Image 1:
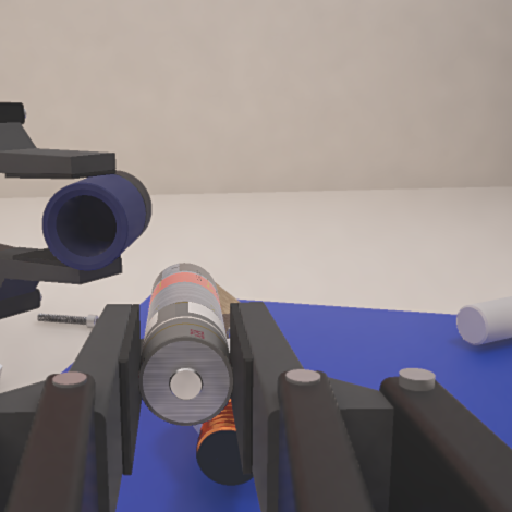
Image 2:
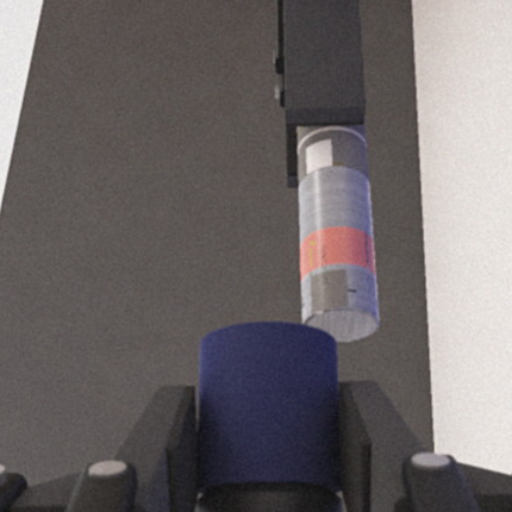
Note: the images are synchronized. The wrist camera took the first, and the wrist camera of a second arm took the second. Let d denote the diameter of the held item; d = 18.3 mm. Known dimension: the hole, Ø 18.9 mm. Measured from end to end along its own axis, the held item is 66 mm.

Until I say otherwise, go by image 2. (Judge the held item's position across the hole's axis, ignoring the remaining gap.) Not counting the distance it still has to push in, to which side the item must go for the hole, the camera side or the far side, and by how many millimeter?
To the camera side, 32 mm.
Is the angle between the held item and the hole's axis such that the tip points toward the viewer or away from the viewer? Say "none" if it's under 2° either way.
toward
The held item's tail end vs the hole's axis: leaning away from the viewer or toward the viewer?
away
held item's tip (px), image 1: (184, 294)
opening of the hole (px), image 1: (84, 227)
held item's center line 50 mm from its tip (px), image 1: (185, 355)
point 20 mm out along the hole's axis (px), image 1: (64, 239)
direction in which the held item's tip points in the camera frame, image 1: [0.02, -0.23, 0.97]
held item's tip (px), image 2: (340, 326)
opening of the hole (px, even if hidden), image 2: (268, 343)
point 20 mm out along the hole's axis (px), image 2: (267, 249)
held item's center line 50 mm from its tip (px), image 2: (332, 158)
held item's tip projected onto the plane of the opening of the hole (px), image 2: (342, 384)
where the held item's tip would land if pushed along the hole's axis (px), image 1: (190, 282)
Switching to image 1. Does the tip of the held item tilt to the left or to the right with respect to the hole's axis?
left
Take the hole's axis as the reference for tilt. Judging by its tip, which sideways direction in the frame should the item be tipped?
Right
